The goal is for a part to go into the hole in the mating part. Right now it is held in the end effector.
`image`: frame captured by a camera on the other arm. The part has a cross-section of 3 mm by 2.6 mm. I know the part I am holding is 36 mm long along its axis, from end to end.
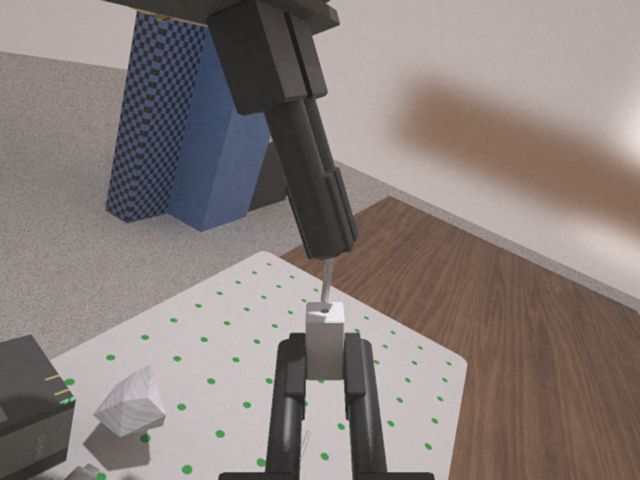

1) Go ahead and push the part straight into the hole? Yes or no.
No. Swing the part's back end 6.5 degrees left, pivoting on its leading end. Roll it 3.2 degrees clockwise, as seen from its back end. Move the part 0.34 cm closer to the camera. Then push it straight in.
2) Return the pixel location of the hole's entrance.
(324, 311)
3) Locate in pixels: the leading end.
(324, 300)
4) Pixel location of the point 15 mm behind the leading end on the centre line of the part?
(329, 262)
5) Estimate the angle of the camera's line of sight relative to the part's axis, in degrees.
60.0 degrees
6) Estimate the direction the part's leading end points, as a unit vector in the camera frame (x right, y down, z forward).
[-0.11, 0.92, 0.37]
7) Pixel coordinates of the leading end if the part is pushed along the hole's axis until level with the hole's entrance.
(324, 306)
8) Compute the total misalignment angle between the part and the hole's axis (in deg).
6.5 degrees
